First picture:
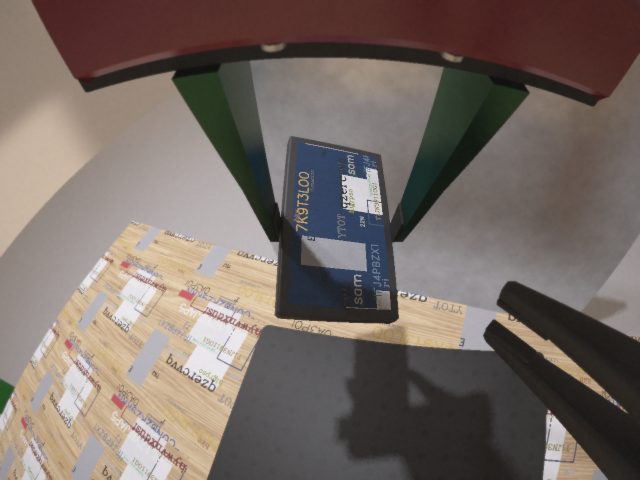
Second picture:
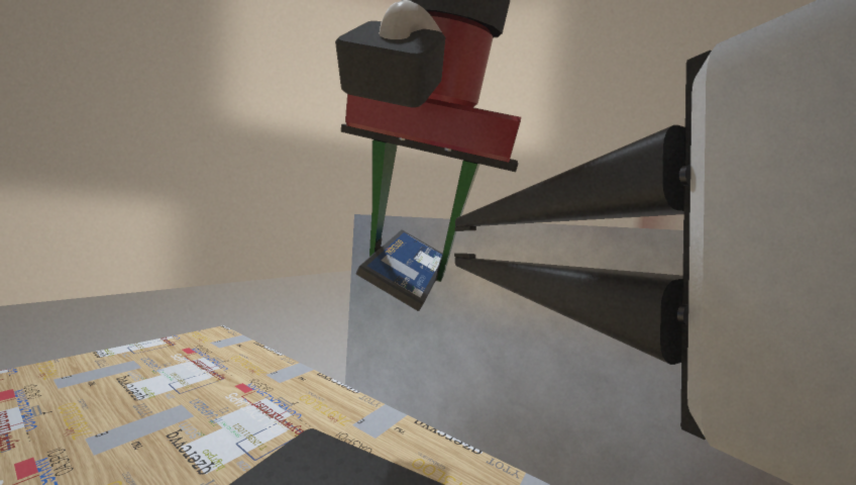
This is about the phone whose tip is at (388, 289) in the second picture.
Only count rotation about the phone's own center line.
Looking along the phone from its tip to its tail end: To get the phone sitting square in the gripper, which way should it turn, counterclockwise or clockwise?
Counterclockwise
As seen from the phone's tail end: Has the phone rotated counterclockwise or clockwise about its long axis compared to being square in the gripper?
Counterclockwise
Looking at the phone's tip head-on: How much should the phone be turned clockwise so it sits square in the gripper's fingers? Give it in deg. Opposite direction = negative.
-16
